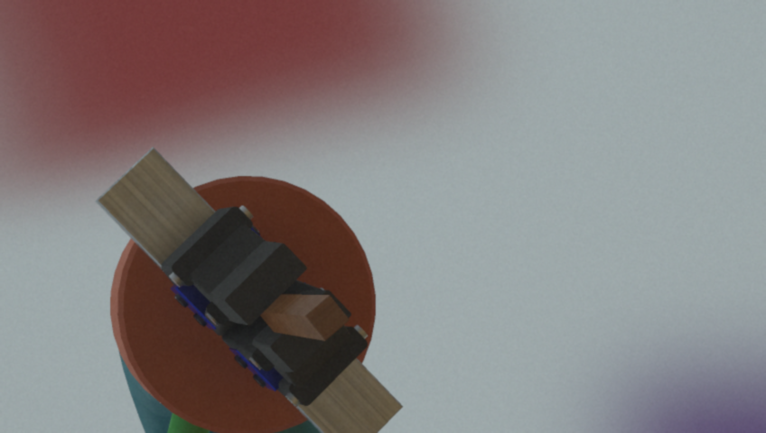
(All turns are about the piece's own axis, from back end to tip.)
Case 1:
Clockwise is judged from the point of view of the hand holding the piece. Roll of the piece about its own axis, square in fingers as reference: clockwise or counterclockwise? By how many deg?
Counterclockwise, 5 degrees
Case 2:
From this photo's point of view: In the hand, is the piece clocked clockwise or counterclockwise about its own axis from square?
Clockwise
